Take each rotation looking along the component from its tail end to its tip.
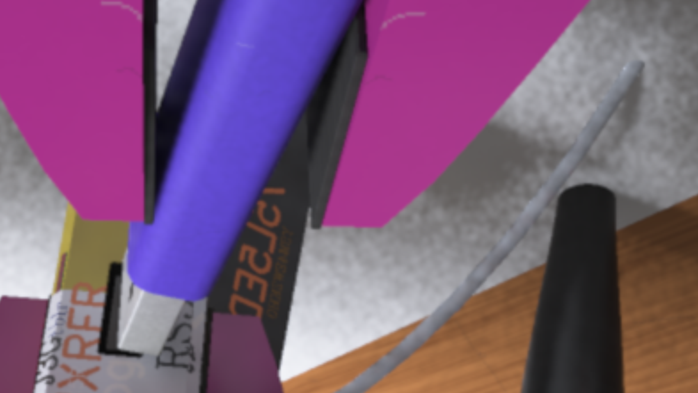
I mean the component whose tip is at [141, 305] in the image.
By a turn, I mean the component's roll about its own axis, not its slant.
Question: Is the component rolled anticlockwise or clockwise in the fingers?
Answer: Clockwise
